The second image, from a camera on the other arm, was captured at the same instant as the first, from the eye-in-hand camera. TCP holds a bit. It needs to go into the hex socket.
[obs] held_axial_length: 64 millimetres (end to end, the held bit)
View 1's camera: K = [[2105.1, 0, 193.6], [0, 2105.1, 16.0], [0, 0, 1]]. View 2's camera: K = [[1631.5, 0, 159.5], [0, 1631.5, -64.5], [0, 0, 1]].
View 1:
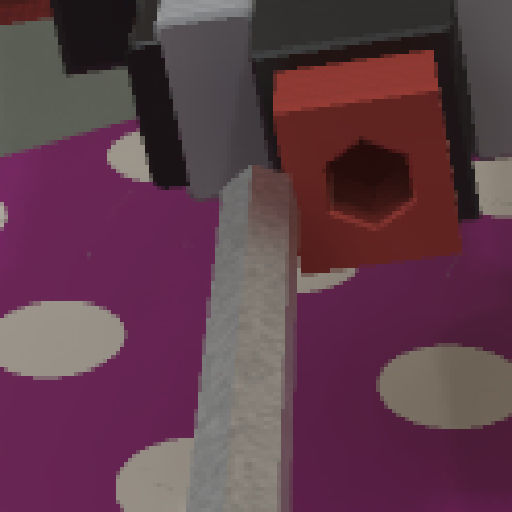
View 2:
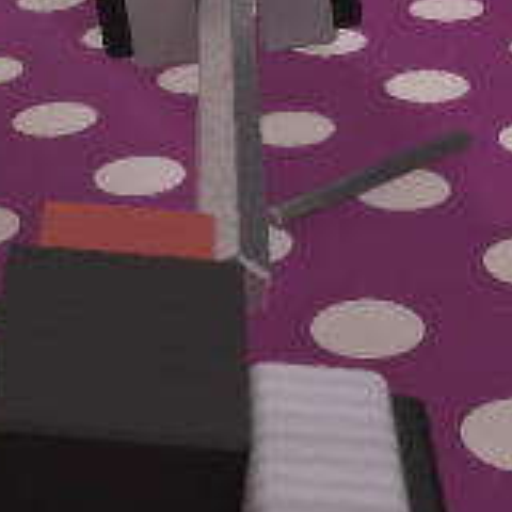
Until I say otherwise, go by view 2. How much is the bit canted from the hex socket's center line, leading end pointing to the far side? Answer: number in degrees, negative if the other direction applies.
0.0
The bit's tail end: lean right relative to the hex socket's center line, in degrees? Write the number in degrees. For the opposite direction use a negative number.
0.0
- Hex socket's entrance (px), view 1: (368,184)
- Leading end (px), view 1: (260,198)
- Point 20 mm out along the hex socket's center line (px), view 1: (375,335)
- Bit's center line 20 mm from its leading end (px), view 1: (250,350)
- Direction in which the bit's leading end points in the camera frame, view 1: [0.06, -0.34, 0.94]
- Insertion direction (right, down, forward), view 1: [0.06, -0.34, 0.94]
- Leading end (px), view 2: (233,291)
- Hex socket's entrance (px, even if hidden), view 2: (124,285)
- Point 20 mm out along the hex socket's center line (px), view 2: (136,138)
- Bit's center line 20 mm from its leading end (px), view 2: (229,142)
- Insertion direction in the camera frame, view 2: [-0.03, 0.36, -0.93]
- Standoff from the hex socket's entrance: 0 mm
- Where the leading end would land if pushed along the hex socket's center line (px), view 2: (233,292)
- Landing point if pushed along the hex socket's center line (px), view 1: (260,197)
